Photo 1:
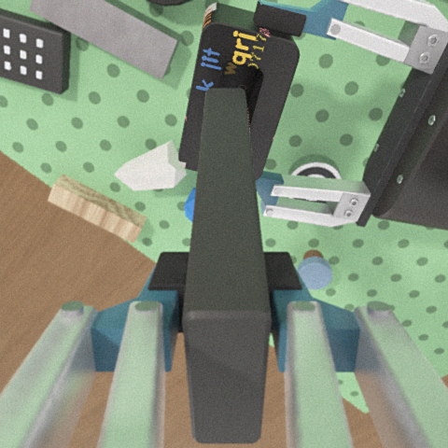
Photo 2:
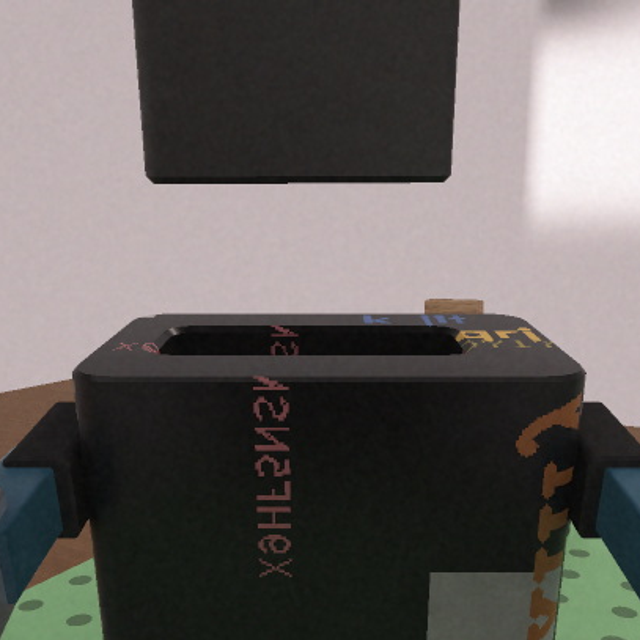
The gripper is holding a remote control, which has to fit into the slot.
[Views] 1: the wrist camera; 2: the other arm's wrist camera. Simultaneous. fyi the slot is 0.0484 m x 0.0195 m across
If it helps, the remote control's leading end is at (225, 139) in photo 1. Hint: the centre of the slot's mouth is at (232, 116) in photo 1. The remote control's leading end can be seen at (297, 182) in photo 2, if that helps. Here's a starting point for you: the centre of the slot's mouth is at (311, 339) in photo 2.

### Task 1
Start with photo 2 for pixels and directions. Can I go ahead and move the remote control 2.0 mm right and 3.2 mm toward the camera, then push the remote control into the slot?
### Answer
No. Turn the remote control 14° clockwise, as seen from its back end. Then make that move, and push it straight in.
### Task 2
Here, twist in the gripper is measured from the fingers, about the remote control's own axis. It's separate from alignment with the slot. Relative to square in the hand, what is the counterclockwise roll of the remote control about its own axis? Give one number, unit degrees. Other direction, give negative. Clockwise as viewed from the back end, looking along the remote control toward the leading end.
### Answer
0
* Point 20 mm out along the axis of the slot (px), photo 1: (233, 133)
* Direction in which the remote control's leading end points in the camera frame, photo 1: [0.01, -0.61, 0.79]
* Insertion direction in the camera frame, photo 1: [0.01, -0.61, 0.79]
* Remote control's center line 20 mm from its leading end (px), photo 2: (295, 39)
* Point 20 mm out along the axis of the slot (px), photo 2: (310, 211)
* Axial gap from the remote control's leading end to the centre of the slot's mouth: 24.2 mm
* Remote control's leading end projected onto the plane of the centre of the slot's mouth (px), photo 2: (299, 334)
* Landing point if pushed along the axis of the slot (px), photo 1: (225, 119)
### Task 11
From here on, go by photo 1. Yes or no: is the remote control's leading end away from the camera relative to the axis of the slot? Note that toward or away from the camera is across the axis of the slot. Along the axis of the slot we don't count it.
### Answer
Yes
